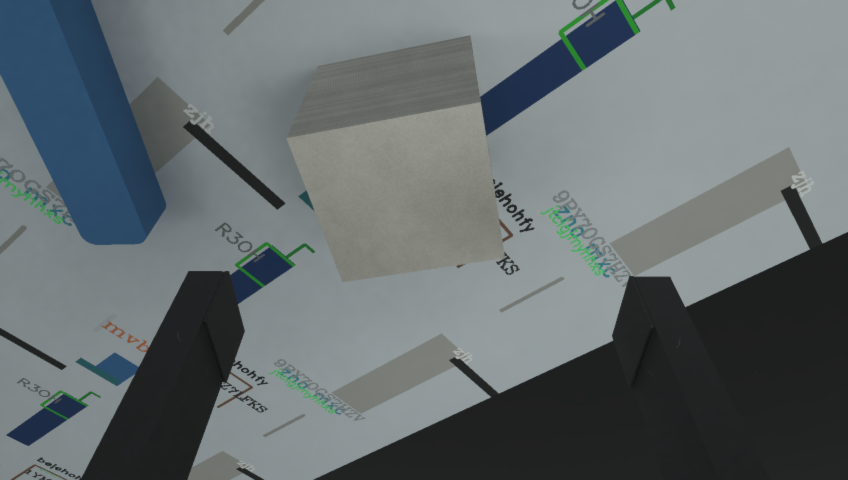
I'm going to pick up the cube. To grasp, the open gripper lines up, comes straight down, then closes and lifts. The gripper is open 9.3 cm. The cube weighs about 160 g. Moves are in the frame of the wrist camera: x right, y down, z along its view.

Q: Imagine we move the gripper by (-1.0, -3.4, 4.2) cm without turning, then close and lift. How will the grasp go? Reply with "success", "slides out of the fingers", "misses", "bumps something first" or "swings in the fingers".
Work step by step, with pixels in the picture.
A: Open fingertips: (247, 179) and (542, 182)
Their height above the table: 4.9 cm
Way in: clear.
The fingers overlap it by 0.7 cm from their tips.
Width at the pads: 6.0 cm
Once gripped, the pads press on it about 10° from head-on.
Weight: about 160 g
Center of mass: (407, 157), 0.3 cm horizontally from the middle of where it's gripped
The pads can hold that.
Answer: success

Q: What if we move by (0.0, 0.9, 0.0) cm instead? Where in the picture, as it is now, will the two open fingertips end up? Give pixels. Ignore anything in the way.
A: (237, 338) and (619, 343)

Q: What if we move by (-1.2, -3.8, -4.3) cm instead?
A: (85, 102) and (635, 108)
